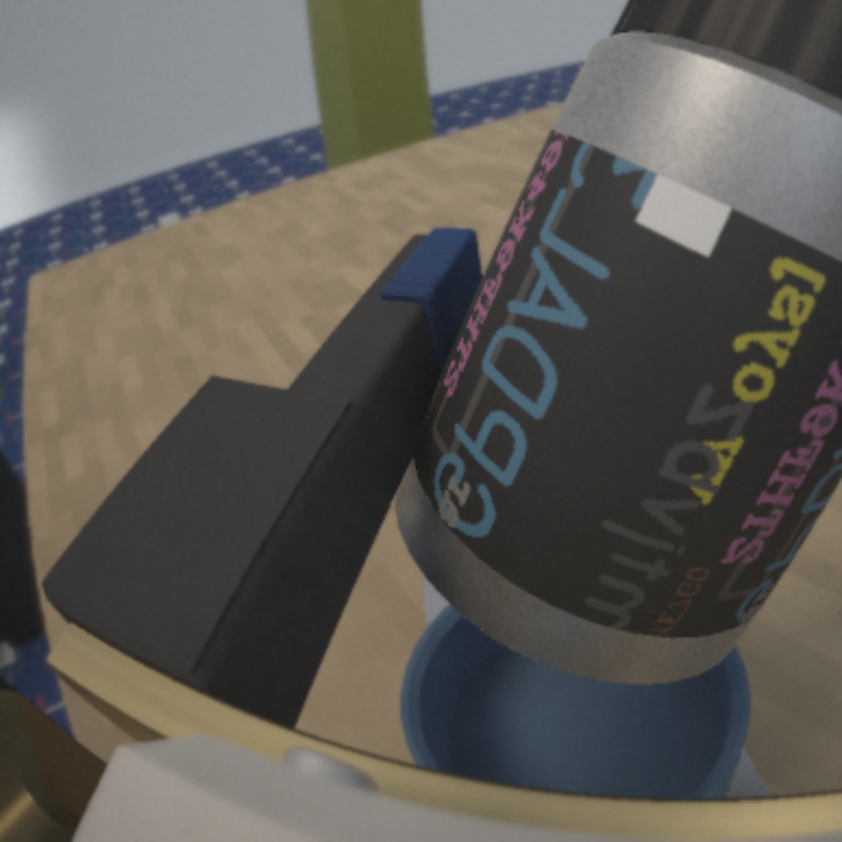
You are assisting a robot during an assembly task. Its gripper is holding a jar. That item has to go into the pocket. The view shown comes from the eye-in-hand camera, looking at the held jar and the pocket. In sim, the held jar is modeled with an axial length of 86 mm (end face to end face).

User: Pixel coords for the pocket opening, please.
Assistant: [571, 692]
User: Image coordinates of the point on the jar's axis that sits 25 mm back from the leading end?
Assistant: [636, 431]
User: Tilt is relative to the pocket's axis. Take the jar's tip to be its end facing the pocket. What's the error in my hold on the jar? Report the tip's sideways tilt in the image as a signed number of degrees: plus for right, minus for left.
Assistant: -31°
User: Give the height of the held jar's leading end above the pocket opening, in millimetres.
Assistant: 45.2
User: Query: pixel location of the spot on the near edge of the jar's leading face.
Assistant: [629, 682]
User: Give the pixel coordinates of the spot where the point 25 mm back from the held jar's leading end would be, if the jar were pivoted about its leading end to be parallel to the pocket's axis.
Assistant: [551, 450]
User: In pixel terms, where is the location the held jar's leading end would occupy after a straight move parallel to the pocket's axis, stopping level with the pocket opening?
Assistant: [593, 671]
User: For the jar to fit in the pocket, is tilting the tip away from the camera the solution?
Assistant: Yes
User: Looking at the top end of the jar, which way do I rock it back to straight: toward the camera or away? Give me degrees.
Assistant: Toward the camera, 14°
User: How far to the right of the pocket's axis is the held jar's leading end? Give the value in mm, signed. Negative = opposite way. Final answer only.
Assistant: 5.5
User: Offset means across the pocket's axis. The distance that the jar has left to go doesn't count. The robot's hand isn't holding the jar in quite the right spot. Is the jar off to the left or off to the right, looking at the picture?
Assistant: It's off to the right.
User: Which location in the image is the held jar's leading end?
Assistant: [569, 556]
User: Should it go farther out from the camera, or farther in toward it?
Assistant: Farther in toward the camera, 4.1 mm.
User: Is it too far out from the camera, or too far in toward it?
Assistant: Too far out from the camera, 4.1 mm.
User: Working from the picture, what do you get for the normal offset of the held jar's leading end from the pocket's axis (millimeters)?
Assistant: 6.9
